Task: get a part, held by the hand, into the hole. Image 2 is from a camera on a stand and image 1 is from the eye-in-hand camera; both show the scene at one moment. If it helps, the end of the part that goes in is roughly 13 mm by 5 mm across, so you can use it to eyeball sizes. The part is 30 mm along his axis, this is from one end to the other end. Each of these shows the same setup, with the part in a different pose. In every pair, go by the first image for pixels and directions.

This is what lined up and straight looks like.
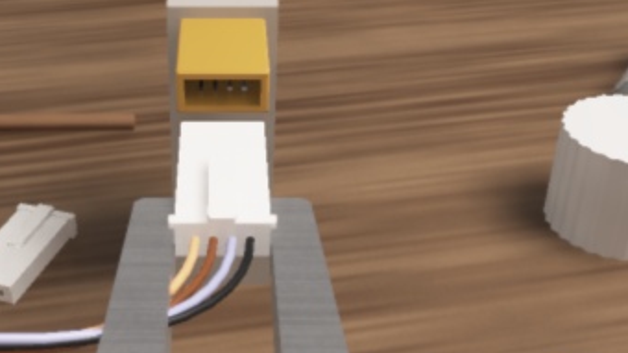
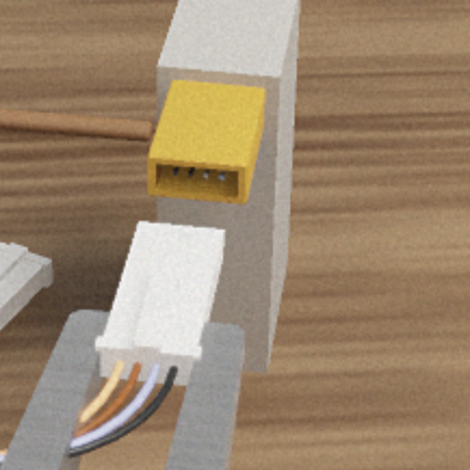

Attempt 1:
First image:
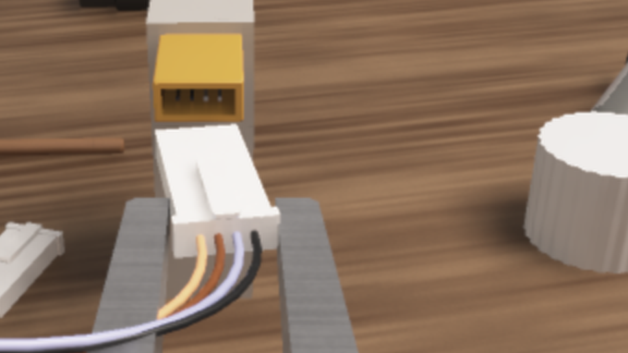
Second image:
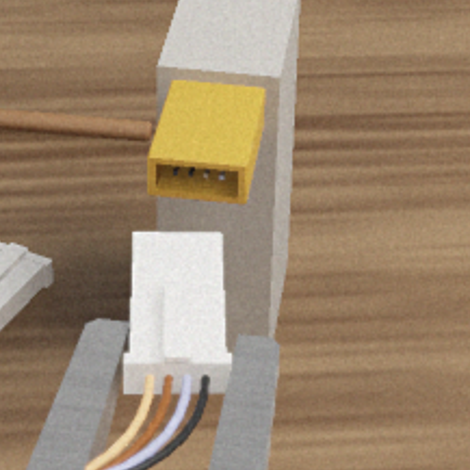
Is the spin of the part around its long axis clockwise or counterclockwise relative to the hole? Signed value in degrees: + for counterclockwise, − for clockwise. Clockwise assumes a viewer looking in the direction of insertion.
-1

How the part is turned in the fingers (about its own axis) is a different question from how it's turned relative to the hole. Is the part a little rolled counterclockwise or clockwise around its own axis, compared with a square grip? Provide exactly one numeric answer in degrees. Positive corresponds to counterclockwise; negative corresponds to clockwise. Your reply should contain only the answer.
0

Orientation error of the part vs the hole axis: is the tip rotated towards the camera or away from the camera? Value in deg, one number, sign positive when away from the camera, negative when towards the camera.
1

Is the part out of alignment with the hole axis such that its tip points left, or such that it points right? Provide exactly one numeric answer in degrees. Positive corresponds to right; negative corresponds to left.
-9

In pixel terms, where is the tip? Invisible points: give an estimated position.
(196, 141)

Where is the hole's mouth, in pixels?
(198, 102)

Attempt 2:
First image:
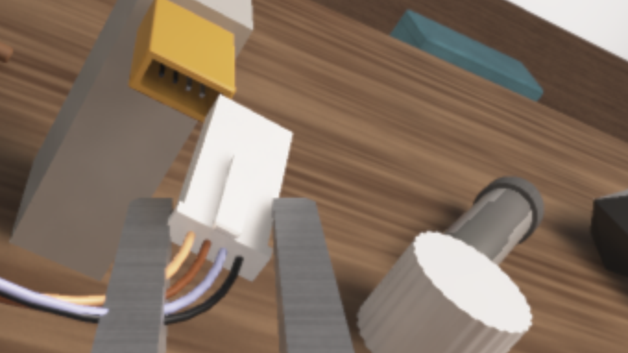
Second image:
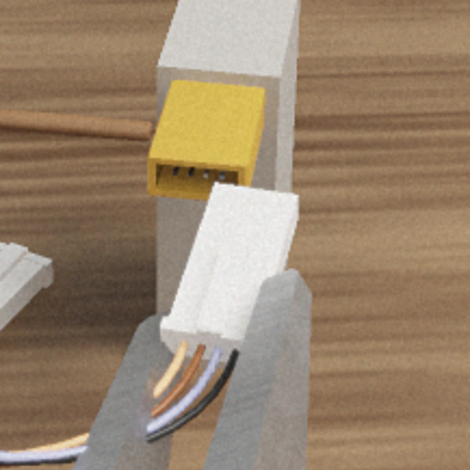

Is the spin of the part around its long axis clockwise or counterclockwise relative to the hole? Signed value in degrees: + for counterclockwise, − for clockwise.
1

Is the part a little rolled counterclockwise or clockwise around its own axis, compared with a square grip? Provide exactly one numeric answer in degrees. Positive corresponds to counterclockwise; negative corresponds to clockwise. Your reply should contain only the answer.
-27

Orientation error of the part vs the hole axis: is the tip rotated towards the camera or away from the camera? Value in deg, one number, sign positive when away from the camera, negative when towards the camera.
-7

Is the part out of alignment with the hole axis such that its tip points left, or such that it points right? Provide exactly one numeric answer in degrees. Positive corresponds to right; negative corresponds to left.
10

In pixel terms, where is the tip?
(249, 123)

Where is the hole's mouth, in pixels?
(181, 89)

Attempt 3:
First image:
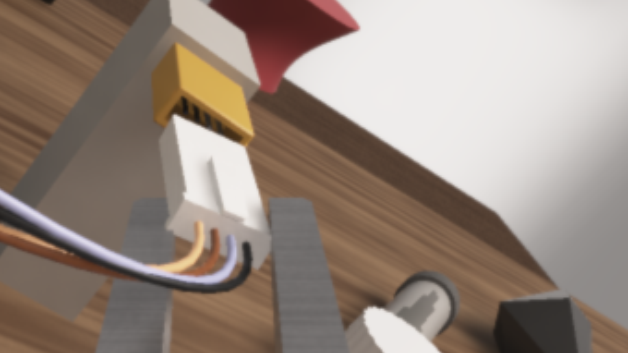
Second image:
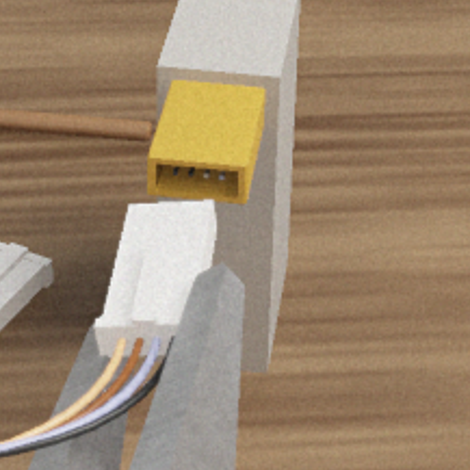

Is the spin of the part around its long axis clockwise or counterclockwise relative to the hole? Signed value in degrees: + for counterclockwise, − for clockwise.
8

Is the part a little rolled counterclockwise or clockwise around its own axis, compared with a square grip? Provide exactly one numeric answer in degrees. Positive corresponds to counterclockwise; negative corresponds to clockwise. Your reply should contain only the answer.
-29

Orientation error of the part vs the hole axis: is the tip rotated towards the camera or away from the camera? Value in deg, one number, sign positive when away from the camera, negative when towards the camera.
-2

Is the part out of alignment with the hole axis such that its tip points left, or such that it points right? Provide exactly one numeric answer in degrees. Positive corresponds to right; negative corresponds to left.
-2

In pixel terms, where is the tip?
(201, 142)

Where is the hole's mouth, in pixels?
(204, 128)

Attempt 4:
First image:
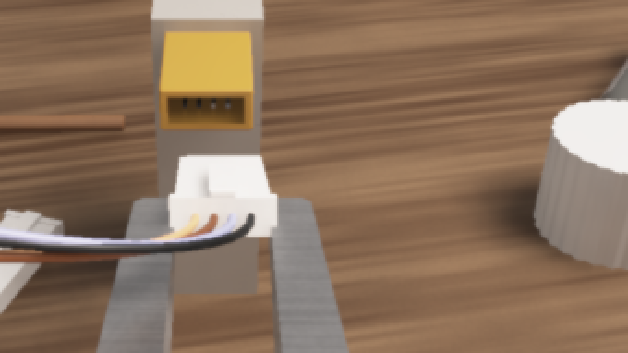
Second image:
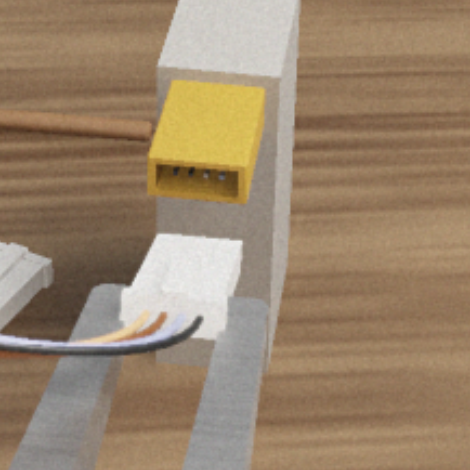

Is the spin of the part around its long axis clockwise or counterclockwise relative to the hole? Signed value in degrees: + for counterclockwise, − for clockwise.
0

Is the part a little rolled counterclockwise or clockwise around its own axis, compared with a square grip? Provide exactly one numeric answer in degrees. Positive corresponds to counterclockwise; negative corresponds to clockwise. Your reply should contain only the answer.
0

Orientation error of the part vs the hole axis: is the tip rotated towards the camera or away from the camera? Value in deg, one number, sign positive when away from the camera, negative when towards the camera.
20

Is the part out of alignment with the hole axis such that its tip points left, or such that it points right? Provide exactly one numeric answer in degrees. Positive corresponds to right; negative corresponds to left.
0

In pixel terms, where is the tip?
(220, 171)

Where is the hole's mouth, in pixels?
(206, 110)
